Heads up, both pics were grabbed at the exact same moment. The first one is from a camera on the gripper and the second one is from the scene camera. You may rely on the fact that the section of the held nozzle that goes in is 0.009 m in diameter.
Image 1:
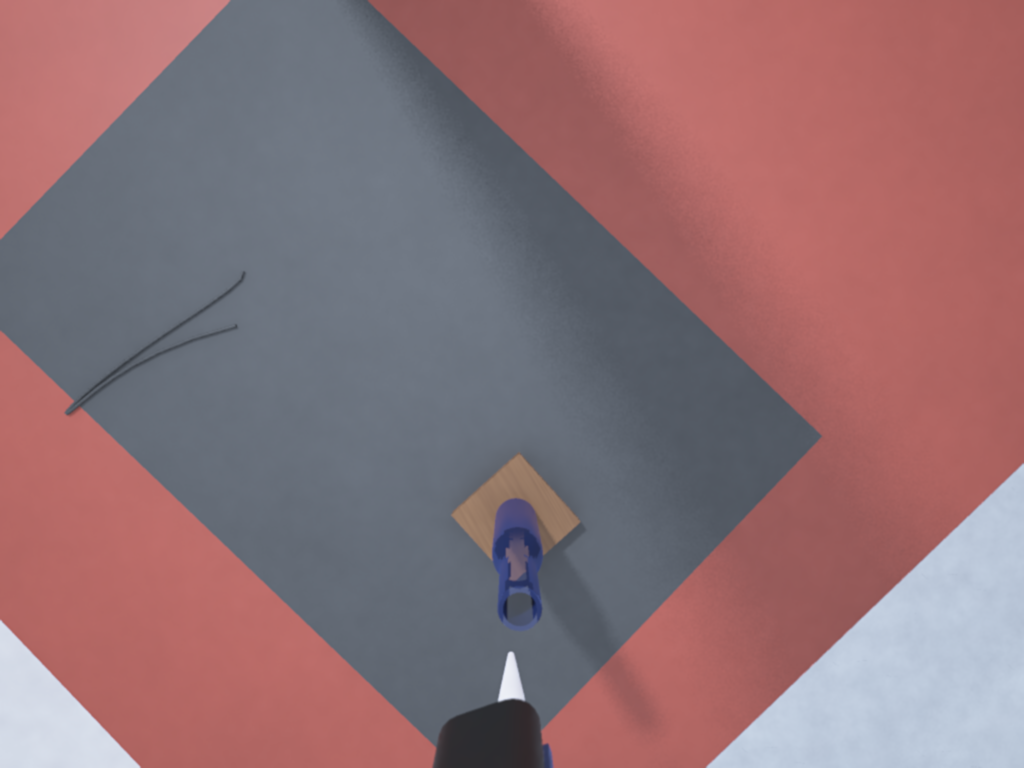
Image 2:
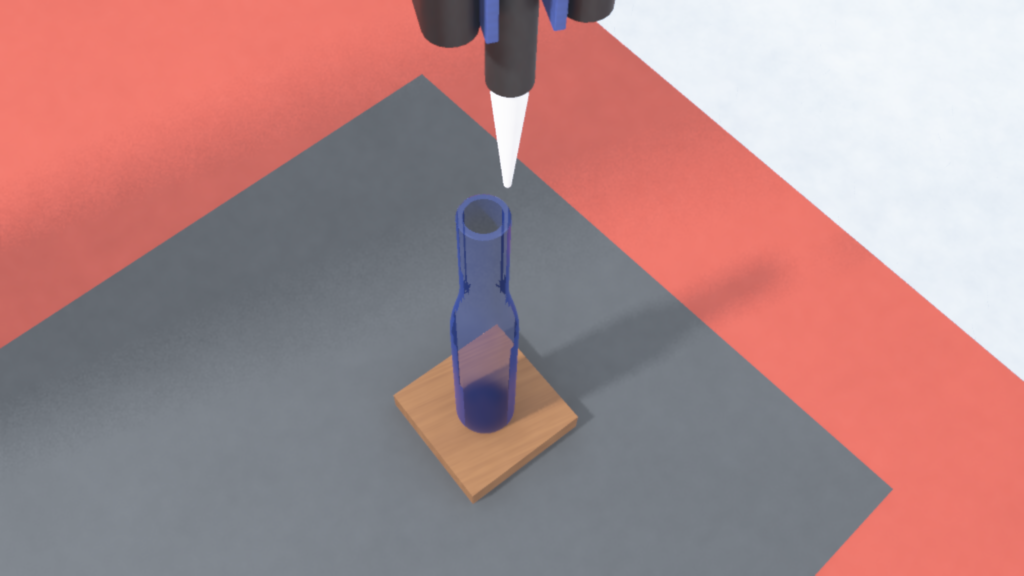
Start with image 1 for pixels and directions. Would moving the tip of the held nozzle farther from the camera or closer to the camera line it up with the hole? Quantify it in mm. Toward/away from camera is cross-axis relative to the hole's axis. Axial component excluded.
Closer, 6.3 mm
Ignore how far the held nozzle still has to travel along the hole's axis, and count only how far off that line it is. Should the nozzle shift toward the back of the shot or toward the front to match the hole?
Toward the front
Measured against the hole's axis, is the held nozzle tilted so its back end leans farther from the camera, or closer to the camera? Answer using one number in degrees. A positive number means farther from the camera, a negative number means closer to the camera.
0
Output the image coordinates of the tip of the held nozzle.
[511, 654]
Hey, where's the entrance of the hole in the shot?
[519, 609]
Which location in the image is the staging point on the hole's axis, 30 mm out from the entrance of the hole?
[521, 649]
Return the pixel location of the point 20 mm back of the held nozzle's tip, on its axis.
[511, 689]
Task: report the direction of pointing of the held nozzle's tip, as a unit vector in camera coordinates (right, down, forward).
[-0.01, 0.01, 1.00]
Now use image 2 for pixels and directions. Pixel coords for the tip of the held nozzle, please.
[507, 184]
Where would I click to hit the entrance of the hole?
[483, 216]
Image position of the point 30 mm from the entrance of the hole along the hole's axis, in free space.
[482, 146]
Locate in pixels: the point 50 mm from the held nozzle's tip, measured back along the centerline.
[510, 39]
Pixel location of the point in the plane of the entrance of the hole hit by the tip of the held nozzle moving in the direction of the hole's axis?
[506, 227]
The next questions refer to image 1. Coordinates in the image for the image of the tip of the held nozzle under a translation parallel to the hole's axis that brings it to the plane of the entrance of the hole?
[510, 628]
